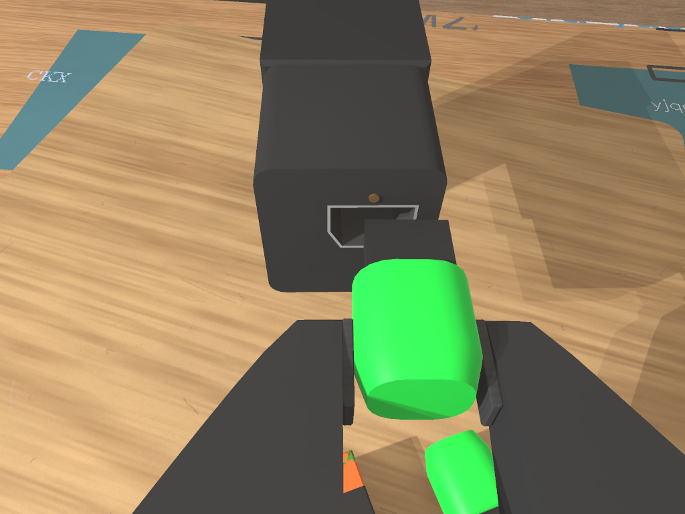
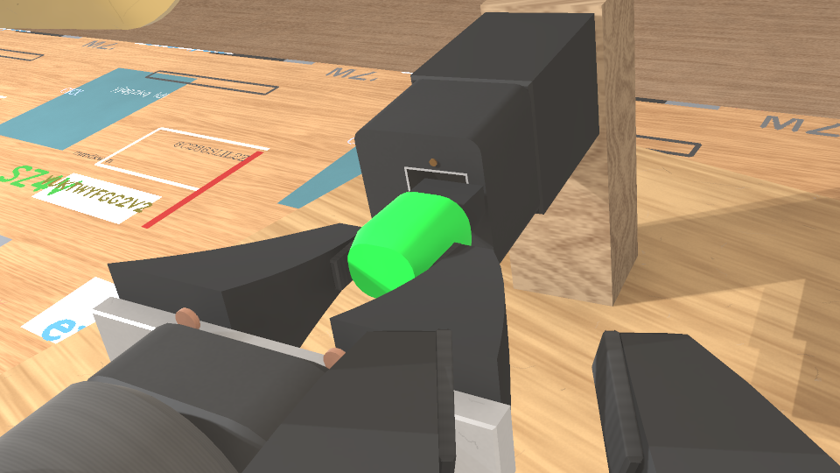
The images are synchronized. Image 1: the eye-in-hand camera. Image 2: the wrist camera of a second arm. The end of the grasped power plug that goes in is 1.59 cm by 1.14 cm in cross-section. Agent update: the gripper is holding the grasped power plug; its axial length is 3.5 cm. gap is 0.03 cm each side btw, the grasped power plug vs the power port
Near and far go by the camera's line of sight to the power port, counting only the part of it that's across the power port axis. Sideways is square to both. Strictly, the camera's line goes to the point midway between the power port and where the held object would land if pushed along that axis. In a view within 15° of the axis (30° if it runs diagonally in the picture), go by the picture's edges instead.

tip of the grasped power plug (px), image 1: (403, 239)
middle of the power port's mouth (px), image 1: (371, 227)
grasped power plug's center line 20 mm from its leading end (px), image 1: (412, 322)
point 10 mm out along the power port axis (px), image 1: (374, 267)
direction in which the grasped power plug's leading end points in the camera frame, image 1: [0.00, -0.75, 0.66]
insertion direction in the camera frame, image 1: [-0.03, -0.80, 0.60]
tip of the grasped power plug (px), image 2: (456, 202)
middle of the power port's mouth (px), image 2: (438, 193)
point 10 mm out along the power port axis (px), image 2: (420, 213)
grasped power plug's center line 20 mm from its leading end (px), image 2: (415, 241)
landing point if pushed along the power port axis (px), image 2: (461, 196)
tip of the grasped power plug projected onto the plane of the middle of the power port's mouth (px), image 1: (402, 227)

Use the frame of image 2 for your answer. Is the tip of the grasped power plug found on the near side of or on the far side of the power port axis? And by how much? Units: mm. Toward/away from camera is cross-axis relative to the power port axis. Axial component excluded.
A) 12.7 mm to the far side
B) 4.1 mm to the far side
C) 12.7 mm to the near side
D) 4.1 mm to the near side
D

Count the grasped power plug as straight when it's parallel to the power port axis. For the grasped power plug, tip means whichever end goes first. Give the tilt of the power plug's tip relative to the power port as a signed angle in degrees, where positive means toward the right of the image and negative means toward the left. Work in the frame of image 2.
+4°

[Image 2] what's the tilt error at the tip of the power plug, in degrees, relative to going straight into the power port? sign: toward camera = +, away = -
-2°

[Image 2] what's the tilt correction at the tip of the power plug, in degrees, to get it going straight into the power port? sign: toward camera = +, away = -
+2°

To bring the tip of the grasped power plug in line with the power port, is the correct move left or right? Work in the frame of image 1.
left

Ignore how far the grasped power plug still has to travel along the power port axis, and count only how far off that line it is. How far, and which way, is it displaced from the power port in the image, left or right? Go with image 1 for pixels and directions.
6.2 mm right
